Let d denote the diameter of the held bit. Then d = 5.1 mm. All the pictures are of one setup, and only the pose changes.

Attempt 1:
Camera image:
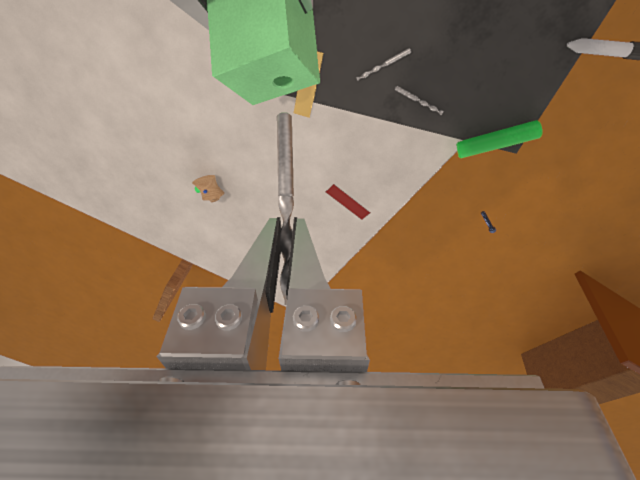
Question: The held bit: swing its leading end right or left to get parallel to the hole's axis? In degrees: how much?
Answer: 4° left
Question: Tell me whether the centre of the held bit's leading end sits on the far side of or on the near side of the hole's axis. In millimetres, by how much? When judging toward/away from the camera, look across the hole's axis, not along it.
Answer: 7.2 mm to the near side

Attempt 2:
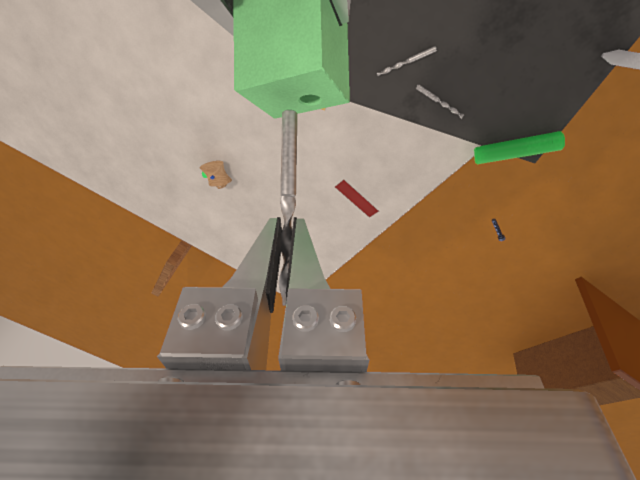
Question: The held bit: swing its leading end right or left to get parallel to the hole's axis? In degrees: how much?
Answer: 2° left
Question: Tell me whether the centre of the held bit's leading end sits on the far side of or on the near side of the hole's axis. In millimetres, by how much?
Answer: 1.0 mm to the near side

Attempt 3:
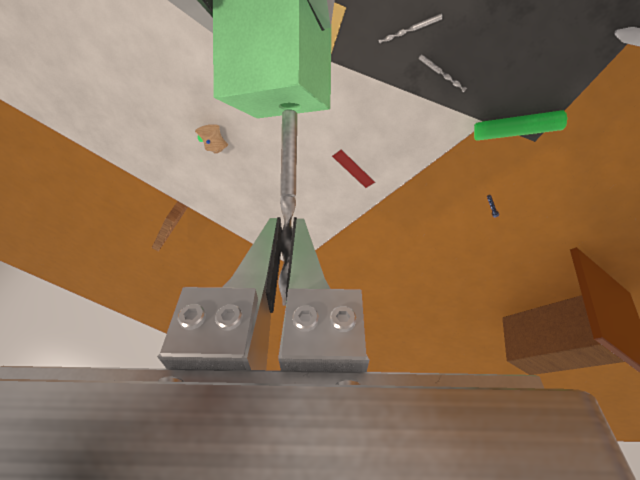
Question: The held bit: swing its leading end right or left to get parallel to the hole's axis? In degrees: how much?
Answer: 1° left
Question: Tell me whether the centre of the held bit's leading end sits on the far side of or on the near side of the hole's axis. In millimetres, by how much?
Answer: 2.1 mm to the near side
